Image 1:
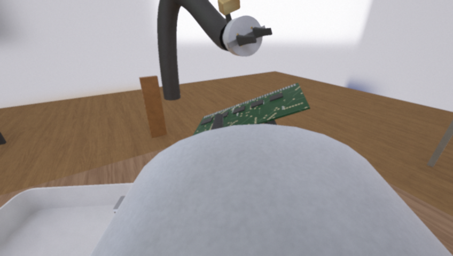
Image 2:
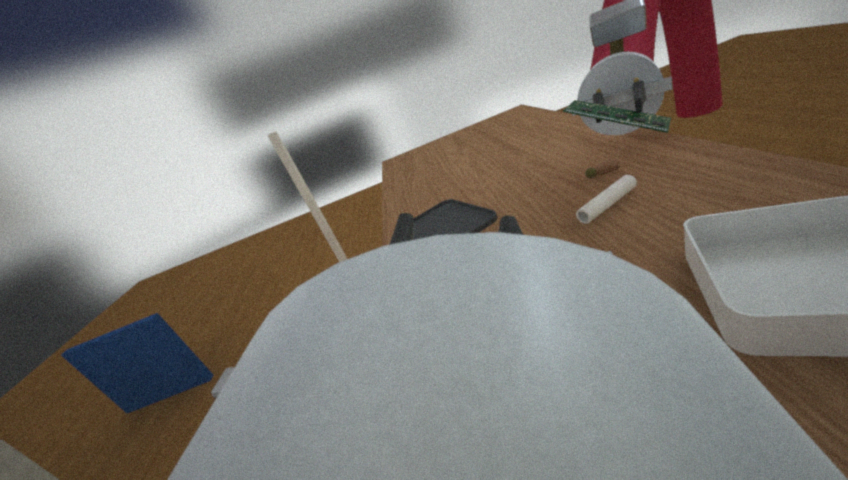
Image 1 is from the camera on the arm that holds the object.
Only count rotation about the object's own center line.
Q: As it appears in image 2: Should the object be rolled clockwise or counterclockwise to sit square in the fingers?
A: counterclockwise
